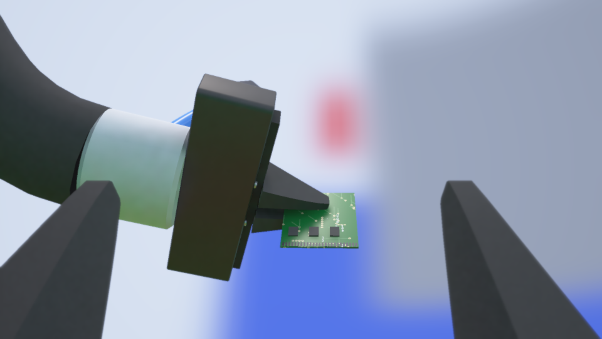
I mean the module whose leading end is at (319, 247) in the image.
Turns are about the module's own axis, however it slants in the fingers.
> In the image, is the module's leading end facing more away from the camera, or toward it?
toward
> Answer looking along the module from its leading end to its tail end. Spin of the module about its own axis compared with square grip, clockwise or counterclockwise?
counterclockwise
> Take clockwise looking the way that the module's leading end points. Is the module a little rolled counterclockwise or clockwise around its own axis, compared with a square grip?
clockwise
